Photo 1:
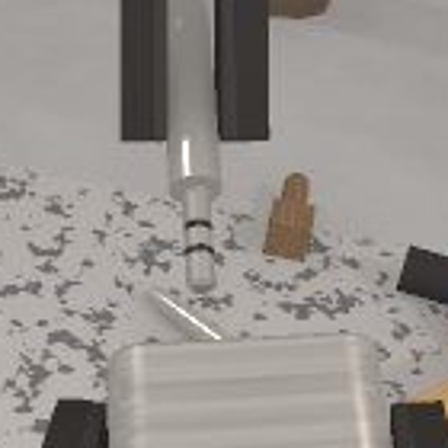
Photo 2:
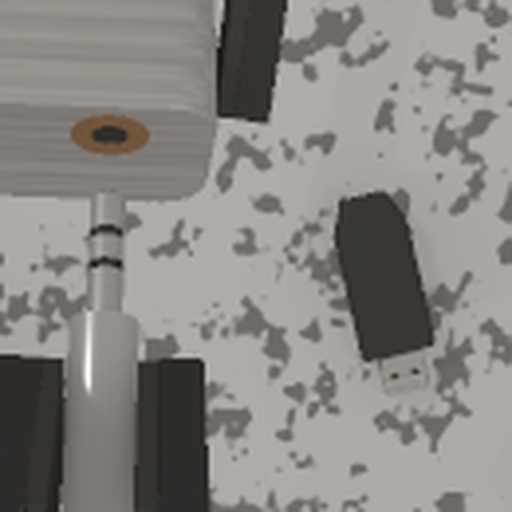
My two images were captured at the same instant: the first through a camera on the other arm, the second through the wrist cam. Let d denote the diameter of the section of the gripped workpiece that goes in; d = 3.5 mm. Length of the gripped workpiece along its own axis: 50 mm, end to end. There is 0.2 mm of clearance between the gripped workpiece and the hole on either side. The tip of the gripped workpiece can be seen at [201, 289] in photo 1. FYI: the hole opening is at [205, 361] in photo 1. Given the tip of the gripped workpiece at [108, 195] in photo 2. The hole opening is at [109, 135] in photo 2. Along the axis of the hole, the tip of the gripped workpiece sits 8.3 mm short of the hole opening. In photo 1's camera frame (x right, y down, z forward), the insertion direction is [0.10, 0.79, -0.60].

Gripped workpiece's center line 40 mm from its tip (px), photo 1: [187, 36]
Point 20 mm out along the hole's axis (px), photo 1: [196, 216]
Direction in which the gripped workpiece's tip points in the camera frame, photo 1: [0.10, 0.79, -0.60]
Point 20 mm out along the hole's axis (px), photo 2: [104, 309]
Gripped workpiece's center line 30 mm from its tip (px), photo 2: [99, 482]
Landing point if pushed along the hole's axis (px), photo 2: [110, 124]
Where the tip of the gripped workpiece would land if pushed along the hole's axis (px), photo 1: [205, 353]
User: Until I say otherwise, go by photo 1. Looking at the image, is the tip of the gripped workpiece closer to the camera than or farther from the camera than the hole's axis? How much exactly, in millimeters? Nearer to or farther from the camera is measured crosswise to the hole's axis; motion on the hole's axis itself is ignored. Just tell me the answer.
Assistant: Closer, 2 mm
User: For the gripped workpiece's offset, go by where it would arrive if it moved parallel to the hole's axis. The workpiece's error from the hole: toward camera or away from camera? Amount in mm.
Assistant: Toward camera, 2 mm.
